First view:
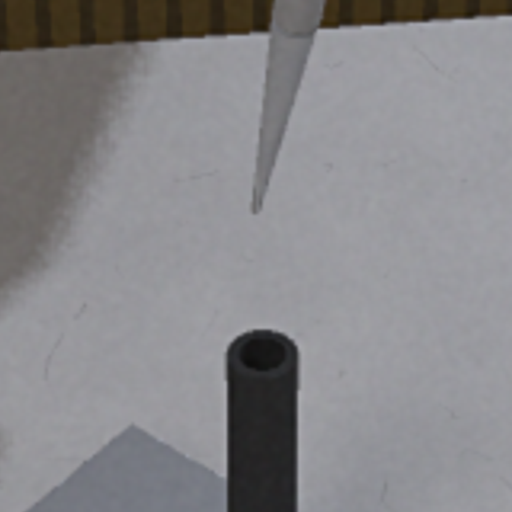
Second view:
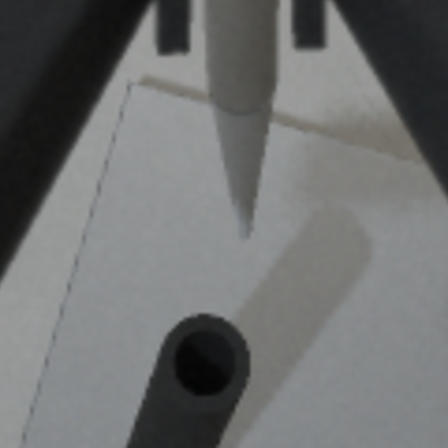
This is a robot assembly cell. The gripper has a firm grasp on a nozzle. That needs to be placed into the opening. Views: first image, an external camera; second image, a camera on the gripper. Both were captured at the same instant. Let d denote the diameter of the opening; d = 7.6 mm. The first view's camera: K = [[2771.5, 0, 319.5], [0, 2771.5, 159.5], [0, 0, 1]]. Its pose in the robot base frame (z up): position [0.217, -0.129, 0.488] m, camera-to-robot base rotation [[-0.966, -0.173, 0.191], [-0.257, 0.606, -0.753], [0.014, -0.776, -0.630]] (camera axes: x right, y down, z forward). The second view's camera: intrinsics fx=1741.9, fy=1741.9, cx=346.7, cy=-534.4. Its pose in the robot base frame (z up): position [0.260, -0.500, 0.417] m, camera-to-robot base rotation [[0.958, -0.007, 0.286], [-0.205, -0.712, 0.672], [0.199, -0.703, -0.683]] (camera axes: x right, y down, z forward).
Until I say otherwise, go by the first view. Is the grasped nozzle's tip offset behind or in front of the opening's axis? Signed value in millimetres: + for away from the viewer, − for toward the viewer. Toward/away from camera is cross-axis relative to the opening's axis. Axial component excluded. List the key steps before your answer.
The first view: leading end at (255, 211), opening at (262, 354)
The second view: leading end at (244, 234), opening at (204, 362)
Let g be the gap along the axis, d the offset away from the first view's camera, and s the offset to the right in the first view
s ≈ -1.1 mm
In the first view it looks 21.0 mm out along the axis: 0.73 g + 0.68 d = 21.0
In the second view it looks 13.0 mm out along the axis: 0.34 g - 0.63 d - 0.7 s = 13.0
Solving: g = 31.2 mm, d = -2.6 mm
=> -2.6
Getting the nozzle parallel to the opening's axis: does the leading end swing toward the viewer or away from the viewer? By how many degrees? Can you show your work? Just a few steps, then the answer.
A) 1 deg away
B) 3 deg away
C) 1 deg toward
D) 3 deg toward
If it were straight, the nozzle would be seen about 50° from end-on
It's seen about 47° from end-on
Its tail end leans 50 - 47 = 3° toward the viewer, so its leading end points away from the viewer
=> D
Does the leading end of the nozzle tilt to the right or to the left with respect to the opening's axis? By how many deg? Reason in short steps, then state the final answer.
Leading end at (255, 211)
30 mm back along its center line: (287, 58)
If it were straight, that would be at (255, 47)
The difference has a component of 32.1 px to the right
At about 7.14 px/mm, that's 32.1 / 7.14 = 4.5 mm
Its tail end leans asin(4.5 / 30) = 9° that way, so its leading end points to the left
=> left, 9 deg
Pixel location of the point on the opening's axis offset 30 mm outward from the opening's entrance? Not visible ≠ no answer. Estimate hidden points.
(262, 205)
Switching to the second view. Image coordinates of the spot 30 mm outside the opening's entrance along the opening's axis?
(244, 266)
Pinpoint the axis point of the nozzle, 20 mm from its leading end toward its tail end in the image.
(243, 156)
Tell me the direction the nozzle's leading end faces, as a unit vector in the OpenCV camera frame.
[-0.04, 0.71, 0.71]
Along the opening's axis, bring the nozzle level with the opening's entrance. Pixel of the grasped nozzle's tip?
(203, 337)
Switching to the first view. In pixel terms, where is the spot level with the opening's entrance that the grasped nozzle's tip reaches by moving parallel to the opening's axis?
(255, 366)
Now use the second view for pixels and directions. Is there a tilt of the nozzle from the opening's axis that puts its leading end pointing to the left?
no
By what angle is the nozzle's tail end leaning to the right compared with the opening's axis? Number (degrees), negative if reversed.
-9
